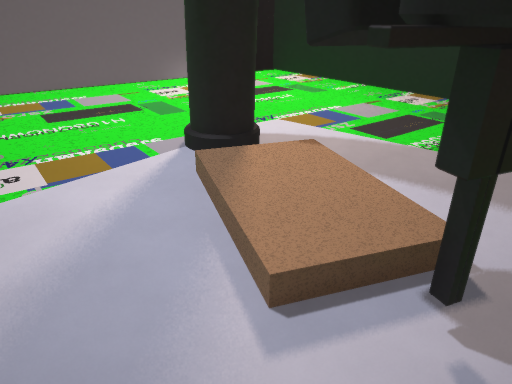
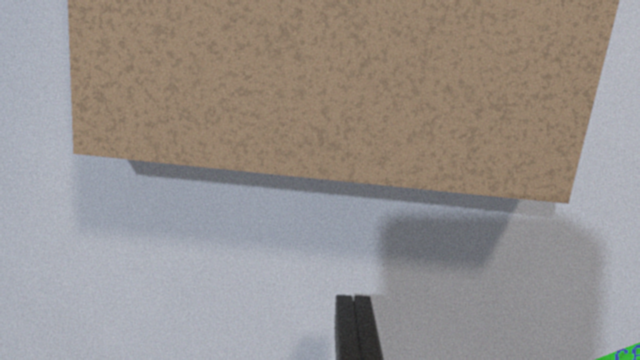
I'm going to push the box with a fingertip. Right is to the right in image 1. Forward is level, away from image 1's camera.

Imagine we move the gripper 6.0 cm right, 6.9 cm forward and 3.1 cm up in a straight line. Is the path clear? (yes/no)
yes
